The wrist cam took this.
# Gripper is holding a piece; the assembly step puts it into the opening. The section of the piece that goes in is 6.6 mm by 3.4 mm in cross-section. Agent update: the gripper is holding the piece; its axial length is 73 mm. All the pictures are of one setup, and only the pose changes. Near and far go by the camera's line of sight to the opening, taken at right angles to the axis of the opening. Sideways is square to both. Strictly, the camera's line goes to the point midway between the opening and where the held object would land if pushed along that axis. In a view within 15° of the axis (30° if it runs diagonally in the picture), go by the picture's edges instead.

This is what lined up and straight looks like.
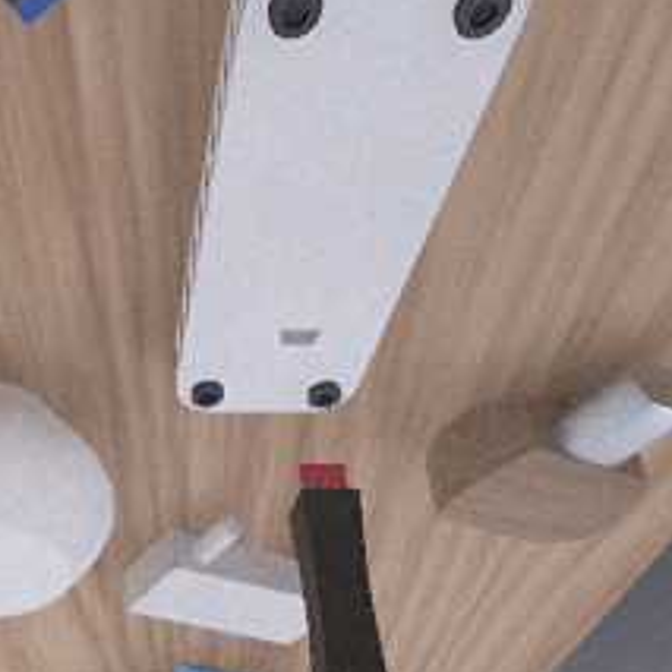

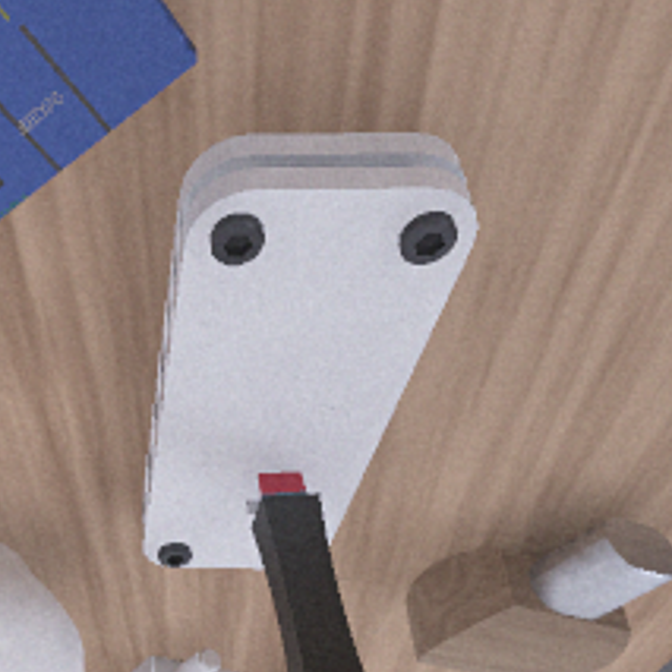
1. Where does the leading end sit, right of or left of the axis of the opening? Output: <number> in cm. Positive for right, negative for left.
+0.2
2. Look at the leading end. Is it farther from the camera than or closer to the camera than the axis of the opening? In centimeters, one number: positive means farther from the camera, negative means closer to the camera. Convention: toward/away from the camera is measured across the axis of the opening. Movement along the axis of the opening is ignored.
-0.8
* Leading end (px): (276, 479)
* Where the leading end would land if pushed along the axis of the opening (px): (276, 476)

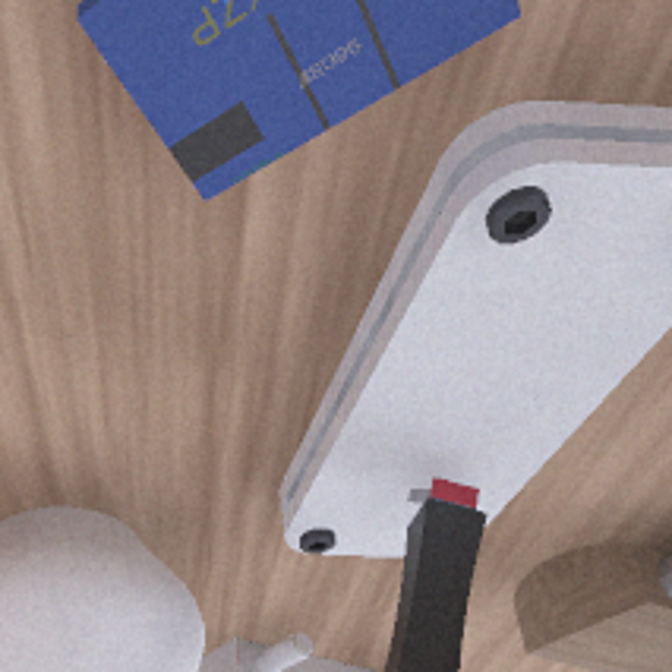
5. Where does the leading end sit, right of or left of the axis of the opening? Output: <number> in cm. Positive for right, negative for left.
+0.3
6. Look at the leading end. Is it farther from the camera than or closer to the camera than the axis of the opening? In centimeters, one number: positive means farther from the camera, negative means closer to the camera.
-0.3
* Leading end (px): (451, 489)
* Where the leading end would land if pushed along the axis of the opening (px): (449, 478)

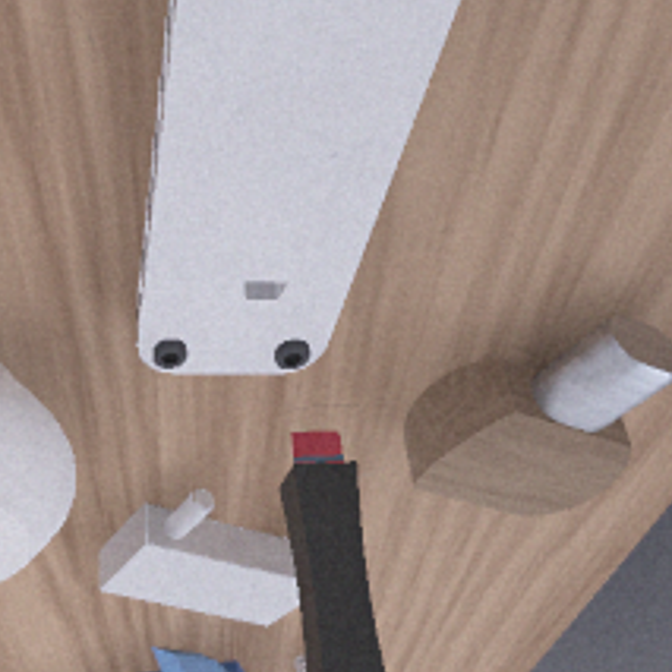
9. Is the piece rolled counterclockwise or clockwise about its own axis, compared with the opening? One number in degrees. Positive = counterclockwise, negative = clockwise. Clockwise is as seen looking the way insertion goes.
0
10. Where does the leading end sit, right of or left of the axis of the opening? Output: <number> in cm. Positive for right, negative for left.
+0.4
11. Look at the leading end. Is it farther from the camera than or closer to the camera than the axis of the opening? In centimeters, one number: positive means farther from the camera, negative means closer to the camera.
-0.1
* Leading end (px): (311, 436)
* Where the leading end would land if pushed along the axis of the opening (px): (289, 282)

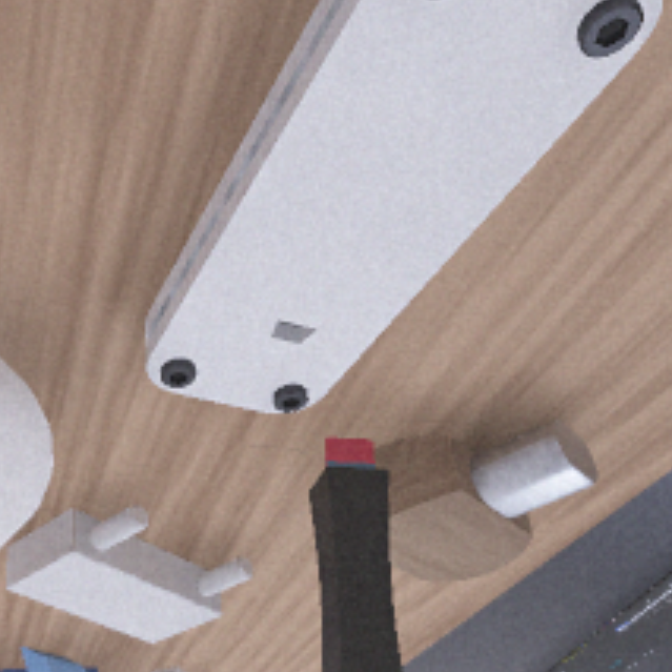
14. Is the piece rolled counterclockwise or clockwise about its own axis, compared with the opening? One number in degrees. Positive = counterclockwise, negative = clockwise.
+15
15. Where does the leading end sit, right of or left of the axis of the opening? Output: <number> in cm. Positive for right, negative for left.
+0.5
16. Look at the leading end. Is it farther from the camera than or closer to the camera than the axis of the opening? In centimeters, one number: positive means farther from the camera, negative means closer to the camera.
0.0
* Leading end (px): (344, 444)
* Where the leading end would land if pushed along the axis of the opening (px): (327, 323)

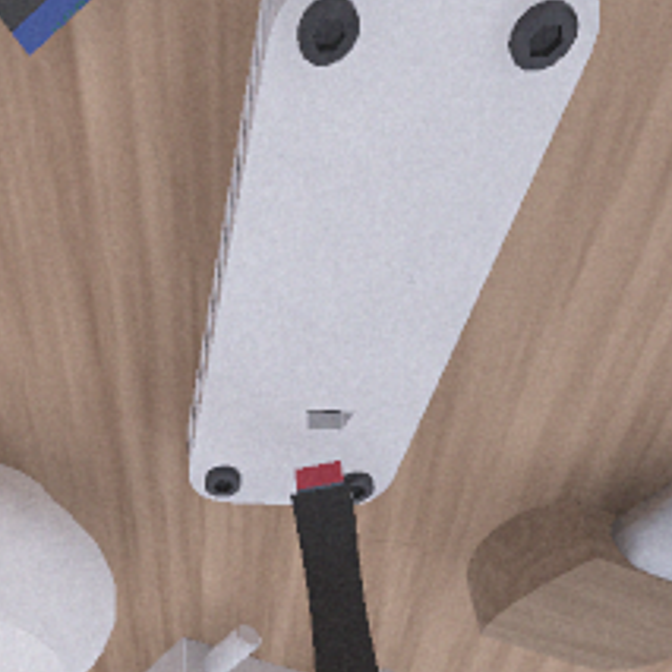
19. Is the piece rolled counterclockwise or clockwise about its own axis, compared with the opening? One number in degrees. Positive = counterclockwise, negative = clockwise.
+21
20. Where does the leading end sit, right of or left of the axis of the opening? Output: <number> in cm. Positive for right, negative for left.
-0.2
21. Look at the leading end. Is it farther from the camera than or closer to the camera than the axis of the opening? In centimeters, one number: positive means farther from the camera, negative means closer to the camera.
+0.6
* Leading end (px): (318, 470)
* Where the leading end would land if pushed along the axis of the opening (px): (315, 453)
